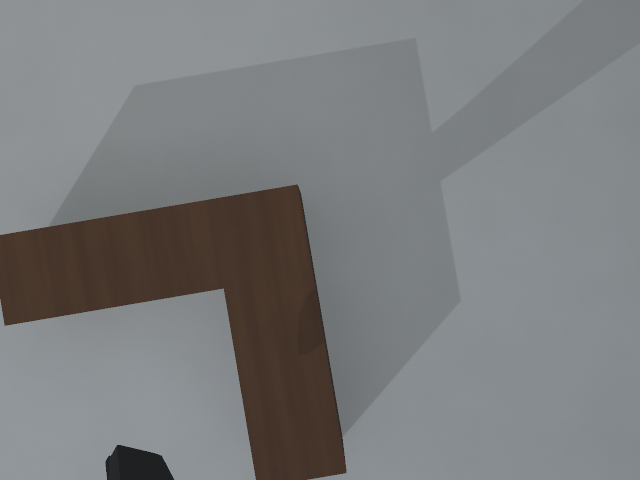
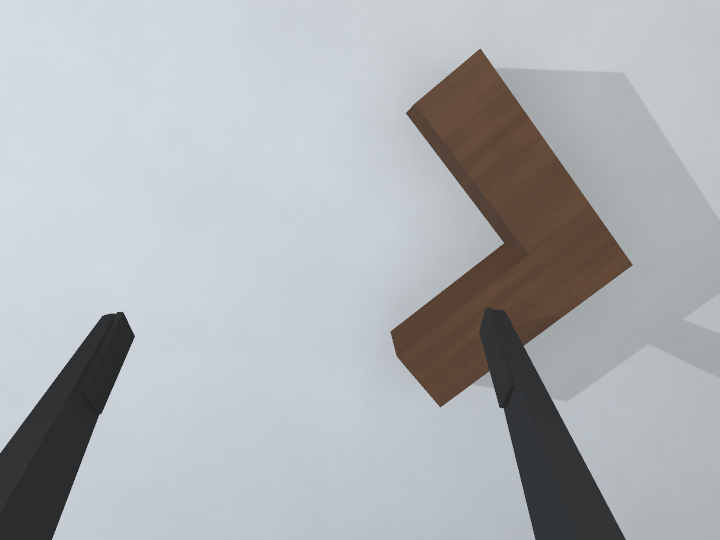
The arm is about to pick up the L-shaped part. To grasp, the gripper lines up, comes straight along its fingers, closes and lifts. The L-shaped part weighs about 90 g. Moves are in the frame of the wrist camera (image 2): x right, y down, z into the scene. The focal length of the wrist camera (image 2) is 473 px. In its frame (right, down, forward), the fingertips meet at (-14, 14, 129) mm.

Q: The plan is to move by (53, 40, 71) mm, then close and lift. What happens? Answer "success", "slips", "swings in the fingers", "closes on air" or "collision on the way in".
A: slips

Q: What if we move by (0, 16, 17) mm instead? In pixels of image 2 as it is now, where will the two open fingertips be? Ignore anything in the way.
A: (156, 368) and (467, 364)

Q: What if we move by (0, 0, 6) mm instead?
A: (140, 321) and (476, 317)

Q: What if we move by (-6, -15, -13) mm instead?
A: (77, 267) and (469, 263)

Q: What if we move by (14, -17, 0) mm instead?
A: (179, 261) and (530, 257)
